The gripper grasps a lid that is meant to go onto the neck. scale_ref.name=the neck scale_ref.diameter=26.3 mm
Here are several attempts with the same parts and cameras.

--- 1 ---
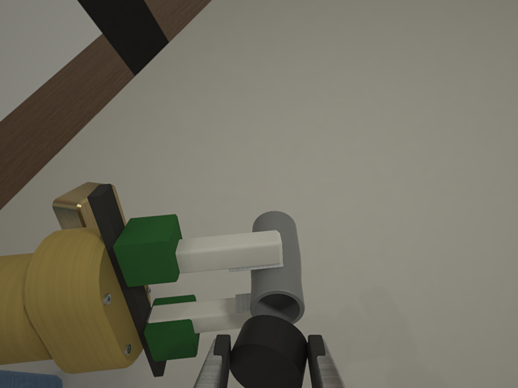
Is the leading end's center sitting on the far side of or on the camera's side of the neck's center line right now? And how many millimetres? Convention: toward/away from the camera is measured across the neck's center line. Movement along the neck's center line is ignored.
5 mm to the far side

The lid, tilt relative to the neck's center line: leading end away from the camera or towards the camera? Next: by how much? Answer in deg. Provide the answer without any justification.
4° away

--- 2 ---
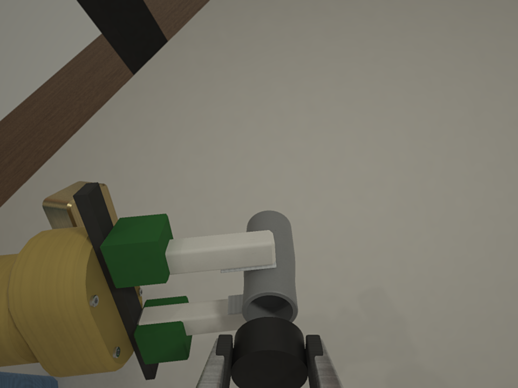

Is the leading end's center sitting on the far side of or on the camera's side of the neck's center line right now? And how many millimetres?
7 mm to the far side

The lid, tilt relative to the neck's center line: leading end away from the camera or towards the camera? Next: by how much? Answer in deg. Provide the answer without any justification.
0°

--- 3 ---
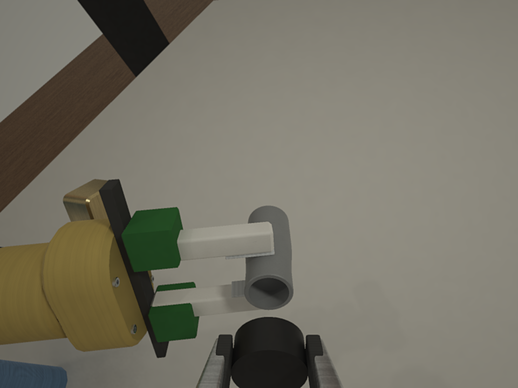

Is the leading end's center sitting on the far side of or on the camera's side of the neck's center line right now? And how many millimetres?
0 mm

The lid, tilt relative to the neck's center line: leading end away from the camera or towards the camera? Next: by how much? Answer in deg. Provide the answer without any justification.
0°

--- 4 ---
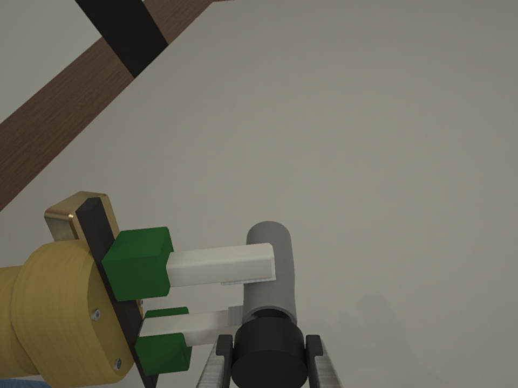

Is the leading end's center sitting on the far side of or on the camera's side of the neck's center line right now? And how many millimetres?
0 mm

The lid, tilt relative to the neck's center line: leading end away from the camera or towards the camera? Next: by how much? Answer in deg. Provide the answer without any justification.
0°

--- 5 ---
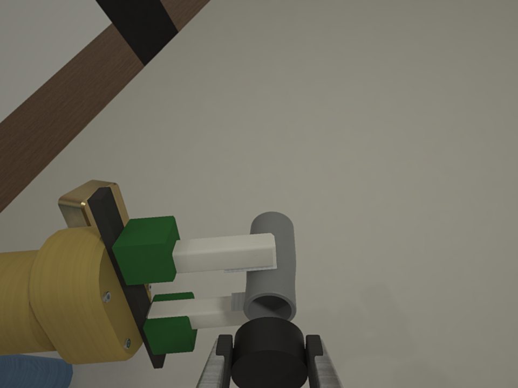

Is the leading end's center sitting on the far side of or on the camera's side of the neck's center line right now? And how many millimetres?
0 mm

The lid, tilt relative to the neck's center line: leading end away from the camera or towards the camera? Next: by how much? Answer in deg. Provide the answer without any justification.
2° away

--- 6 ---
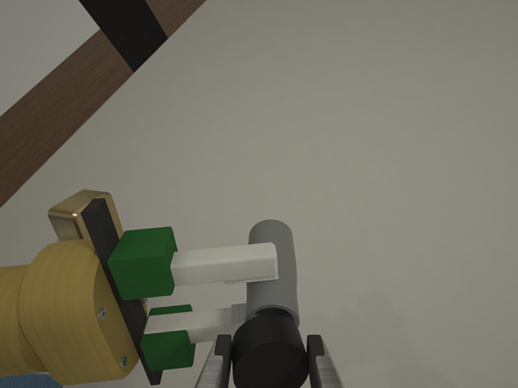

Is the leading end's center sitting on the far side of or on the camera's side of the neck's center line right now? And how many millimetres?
1 mm to the camera's side

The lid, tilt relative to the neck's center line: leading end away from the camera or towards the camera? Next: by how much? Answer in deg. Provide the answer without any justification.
10° away
